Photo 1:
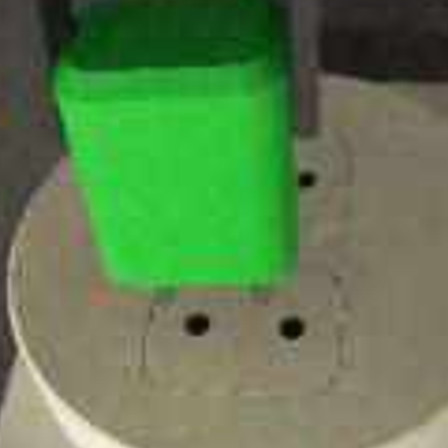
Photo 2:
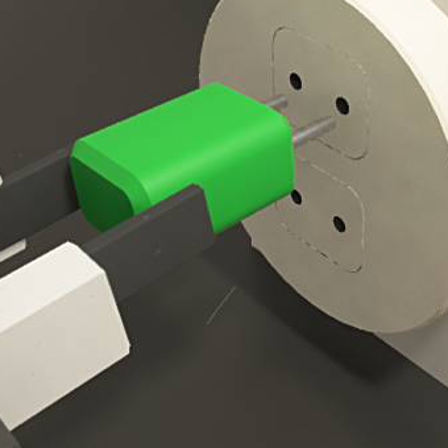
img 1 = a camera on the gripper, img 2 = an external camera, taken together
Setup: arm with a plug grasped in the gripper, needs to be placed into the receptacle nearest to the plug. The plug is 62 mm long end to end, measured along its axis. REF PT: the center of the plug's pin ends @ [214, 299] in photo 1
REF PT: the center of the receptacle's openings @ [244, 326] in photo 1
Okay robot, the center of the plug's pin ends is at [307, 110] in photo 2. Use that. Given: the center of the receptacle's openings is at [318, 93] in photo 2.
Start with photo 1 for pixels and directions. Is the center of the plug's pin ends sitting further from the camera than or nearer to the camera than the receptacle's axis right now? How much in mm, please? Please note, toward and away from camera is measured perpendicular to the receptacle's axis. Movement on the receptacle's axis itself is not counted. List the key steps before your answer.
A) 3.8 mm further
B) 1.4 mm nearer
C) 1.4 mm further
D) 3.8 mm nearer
Photo 1: tip at [214, 299], receptacle at [244, 326]
Photo 2: tip at [307, 110], receptacle at [318, 93]
Let g be the gap along the axis, d the offset away from photo 1's camera, and s the offset to the right in photo 1
s ≈ -4.7 mm
In photo 1 it looks 6.0 mm out along the axis: 0.58 g + 0.82 d + 0.02 s = 6.0
In photo 2 it looks 3.0 mm across the axis (down is positive): 0.93 d - 0.37 s = 3.0
Solving: g = 8.6 mm, d = 1.4 mm
Answer: C
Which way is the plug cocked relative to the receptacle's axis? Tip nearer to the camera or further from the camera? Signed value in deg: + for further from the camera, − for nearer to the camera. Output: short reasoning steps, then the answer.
If it were straight, the plug would be seen about 37° from end-on
It's seen about 38° from end-on
Its tail end leans 38 - 37 = 1° further from the camera, so its tip points nearer to the camera
Answer: -1
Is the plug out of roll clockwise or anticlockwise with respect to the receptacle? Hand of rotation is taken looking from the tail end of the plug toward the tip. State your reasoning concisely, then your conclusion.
Across its tip, its midline runs from [155, 300] to [275, 298]
Matched to the receptacle, that would run from [155, 296] to [275, 301]
So it's rolled about 4° anticlockwise
Answer: Anticlockwise
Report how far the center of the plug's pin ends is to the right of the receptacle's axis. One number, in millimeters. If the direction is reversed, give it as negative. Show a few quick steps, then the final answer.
Tip at [214, 299], receptacle at [244, 326]
Gap along the axis ≈ 8.7 mm
Pushed straight in, it lands at [220, 325]
Its miss has a component of 23.5 px to the left
Scale that way ≈ 5.04 px/mm
Offset = 23.5 / 5.04 = 4.7 mm
Answer: -4.7
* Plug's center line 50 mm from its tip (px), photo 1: [180, 95]
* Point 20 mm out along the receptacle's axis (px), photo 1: [233, 263]
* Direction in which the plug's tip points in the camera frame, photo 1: [0.04, 0.71, 0.71]
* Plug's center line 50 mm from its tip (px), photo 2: [150, 185]
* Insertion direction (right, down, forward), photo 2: [0.72, -0.35, 0.60]
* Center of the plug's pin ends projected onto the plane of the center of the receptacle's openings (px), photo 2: [330, 99]
